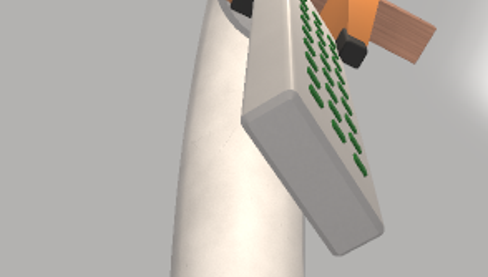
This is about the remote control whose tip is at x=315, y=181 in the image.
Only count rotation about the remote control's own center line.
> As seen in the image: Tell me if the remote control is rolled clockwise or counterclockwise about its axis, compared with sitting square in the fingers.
clockwise
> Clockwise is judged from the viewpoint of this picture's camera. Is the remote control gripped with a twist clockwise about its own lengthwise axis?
yes
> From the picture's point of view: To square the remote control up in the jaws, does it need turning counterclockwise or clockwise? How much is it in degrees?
32° counterclockwise
